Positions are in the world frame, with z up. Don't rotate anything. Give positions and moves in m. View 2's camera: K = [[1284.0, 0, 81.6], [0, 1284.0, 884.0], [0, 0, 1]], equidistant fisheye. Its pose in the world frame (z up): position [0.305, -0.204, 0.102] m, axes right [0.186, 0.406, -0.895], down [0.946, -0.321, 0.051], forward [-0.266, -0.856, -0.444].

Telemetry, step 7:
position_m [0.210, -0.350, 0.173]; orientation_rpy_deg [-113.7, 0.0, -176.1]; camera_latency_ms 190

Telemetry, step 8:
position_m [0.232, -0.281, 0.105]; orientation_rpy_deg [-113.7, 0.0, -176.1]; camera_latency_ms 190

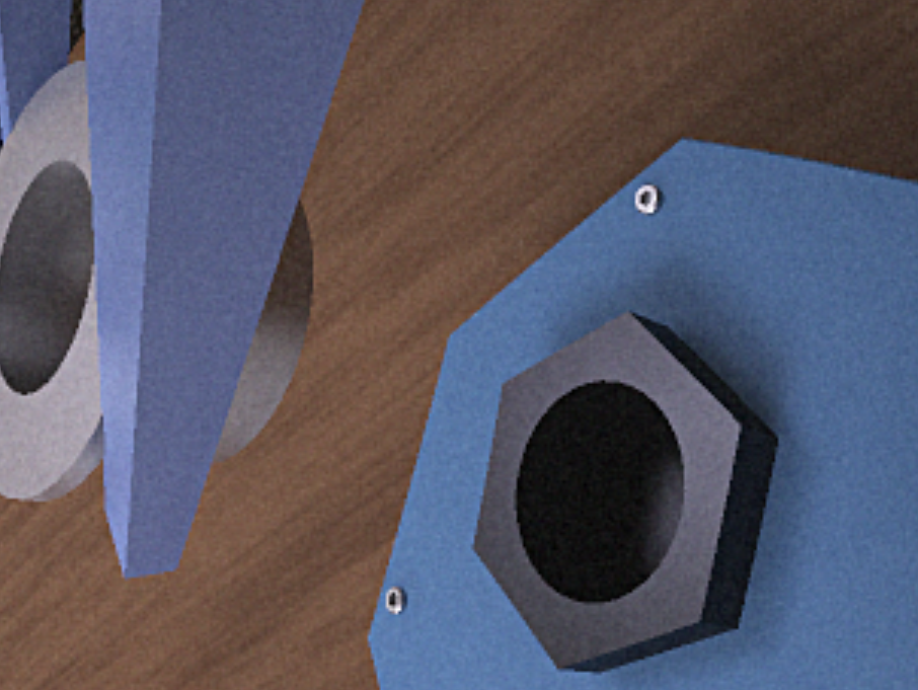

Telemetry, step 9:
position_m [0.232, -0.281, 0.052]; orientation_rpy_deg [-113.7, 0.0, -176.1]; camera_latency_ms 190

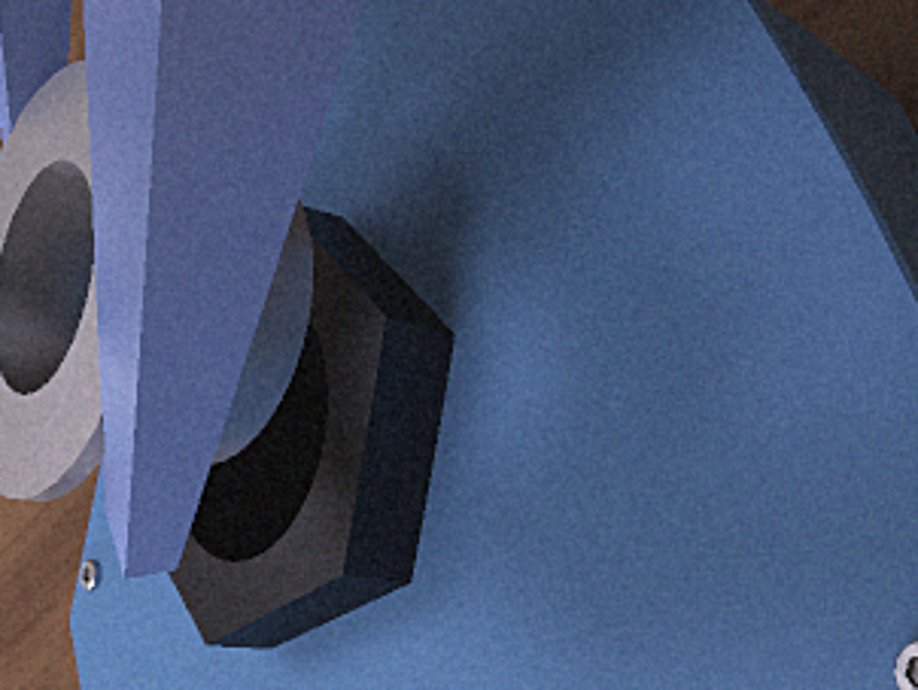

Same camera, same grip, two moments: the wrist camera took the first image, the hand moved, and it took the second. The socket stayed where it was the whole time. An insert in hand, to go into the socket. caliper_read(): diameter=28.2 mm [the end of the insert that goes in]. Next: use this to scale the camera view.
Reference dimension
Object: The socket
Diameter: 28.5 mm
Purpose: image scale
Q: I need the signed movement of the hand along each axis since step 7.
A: [0.022, 0.069, -0.121]
